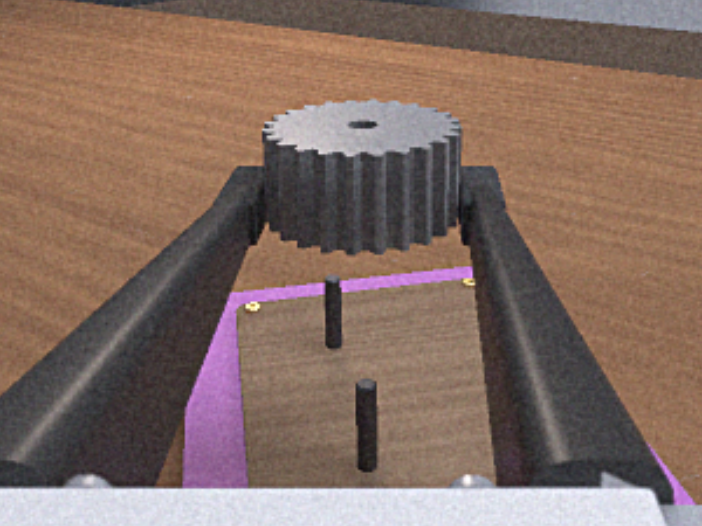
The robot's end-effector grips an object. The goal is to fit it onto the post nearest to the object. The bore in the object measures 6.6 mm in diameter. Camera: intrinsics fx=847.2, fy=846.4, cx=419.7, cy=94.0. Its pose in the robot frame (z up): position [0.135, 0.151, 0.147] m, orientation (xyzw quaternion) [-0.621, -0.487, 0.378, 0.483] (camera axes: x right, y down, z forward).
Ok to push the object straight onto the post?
Yes. It's lined up and straight, so guide it straight on.

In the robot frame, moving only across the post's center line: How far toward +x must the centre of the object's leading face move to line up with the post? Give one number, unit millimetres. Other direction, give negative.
-0.2

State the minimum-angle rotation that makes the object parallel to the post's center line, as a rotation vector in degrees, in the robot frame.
[0, 0, 0]

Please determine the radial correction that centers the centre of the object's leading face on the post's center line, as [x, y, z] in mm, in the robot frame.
[-0.2, -0.1, 0.0]
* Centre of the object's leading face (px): (363, 214)
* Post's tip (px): (366, 383)
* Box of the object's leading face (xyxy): [276, 184, 449, 250]
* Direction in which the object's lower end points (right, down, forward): [0.00, 0.97, 0.25]
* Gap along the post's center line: 42.3 mm
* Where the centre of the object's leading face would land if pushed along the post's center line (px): (366, 383)
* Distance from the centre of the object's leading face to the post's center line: 0.2 mm
